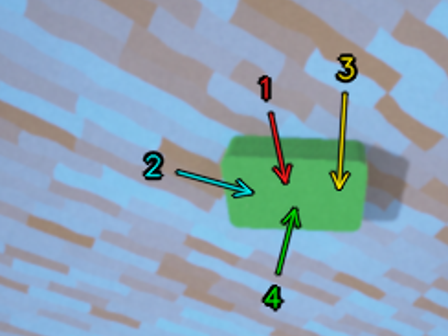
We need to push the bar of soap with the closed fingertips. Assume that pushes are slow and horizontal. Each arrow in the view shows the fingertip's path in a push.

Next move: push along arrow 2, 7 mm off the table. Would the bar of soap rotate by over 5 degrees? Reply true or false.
true
